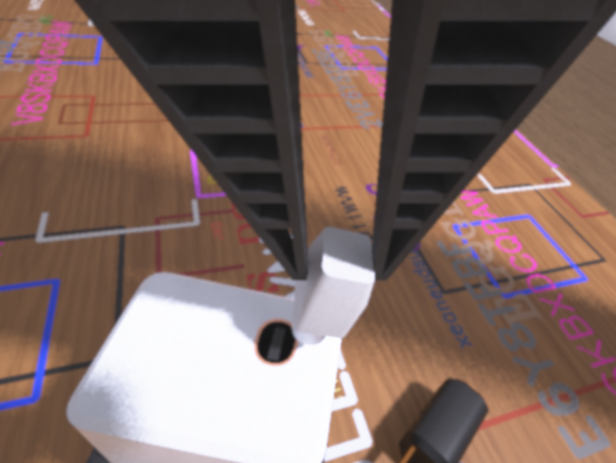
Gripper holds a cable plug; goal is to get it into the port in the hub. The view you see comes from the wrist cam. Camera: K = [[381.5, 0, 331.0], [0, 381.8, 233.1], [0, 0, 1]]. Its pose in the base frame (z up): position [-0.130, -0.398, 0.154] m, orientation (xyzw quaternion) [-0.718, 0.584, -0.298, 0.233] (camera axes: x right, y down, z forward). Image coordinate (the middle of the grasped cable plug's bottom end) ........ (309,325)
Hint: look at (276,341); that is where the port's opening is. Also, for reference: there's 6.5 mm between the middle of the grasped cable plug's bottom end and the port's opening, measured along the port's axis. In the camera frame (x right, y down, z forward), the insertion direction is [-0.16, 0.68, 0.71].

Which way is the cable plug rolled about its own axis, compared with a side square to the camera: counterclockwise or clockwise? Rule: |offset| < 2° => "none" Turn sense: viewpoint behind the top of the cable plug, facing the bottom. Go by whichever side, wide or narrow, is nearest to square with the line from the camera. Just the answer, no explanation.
counterclockwise

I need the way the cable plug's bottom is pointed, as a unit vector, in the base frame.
[-0.02, 0.15, -0.99]

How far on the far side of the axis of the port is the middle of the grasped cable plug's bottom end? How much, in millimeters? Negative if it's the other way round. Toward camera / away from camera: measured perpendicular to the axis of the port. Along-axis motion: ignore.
1.7

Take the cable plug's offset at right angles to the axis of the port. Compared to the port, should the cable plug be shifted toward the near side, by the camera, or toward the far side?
Toward the near side, 1.7 mm.

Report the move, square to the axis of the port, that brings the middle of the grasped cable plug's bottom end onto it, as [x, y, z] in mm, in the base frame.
[-2.1, 6.6, 0.0]

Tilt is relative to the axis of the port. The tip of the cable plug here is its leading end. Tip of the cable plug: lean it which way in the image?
Right

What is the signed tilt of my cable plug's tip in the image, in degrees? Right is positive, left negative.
-9°

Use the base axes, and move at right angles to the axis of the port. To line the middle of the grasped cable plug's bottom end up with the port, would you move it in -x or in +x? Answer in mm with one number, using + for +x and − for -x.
-2.1

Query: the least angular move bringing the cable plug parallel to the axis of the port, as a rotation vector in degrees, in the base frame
[-9, -1, 0]

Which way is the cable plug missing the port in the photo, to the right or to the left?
It's missing it to the right.

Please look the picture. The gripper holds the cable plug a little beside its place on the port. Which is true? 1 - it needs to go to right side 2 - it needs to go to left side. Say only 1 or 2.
2

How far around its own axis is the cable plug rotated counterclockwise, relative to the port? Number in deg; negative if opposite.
8

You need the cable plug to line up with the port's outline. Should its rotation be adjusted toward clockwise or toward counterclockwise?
It should be adjusted toward clockwise.
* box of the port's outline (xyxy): [256, 321, 296, 363]
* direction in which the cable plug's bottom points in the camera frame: [-0.31, 0.66, 0.69]
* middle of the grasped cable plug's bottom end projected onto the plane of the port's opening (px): (306,339)
